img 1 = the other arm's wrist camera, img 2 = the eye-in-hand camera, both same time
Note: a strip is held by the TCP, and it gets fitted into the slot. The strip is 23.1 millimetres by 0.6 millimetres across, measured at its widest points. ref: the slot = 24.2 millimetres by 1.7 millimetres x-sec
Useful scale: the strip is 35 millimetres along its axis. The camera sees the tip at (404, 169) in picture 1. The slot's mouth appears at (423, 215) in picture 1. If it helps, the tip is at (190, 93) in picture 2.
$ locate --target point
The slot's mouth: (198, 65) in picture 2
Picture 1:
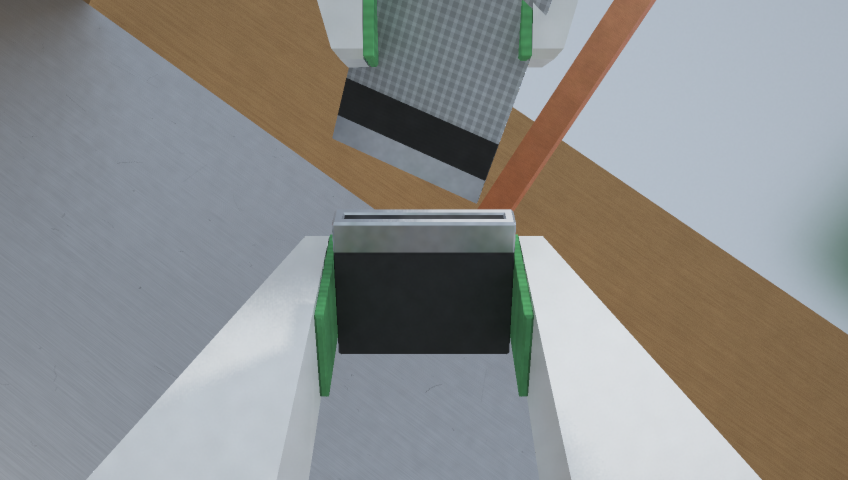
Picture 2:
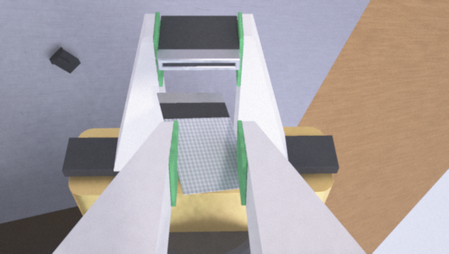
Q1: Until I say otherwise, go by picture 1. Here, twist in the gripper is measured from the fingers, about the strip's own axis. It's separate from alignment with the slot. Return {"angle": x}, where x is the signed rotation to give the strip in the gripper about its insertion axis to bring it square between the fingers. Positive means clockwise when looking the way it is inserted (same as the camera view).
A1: {"angle": -22}
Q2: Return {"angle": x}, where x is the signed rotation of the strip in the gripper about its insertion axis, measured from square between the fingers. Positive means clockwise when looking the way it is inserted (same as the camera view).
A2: {"angle": 22}
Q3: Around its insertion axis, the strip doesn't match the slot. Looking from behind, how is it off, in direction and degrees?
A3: Clockwise by 21°
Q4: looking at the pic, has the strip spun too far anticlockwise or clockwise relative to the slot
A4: clockwise
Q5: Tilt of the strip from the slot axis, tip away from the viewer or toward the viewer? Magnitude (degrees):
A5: away, 11 deg
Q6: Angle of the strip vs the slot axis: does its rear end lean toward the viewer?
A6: yes
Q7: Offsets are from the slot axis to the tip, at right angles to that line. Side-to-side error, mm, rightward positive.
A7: -2.9 mm
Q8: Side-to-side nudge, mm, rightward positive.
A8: 2.9 mm
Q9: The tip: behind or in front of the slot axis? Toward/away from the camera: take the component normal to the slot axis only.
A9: in front
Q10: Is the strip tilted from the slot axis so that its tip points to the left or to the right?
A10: left
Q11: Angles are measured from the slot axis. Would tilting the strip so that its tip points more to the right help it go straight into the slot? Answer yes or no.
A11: yes
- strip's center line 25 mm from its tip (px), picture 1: (452, 8)
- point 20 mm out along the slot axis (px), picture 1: (423, 87)
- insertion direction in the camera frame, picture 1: [0.00, 0.89, 0.46]
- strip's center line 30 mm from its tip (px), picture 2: (214, 174)
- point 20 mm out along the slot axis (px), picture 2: (198, 109)
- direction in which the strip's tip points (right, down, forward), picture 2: [-0.28, -0.84, 0.46]
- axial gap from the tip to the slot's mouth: 9.1 mm
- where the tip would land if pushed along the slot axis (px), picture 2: (190, 73)
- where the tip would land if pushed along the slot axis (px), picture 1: (404, 226)
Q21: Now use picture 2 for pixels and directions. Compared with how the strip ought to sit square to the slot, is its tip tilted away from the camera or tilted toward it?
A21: Toward it
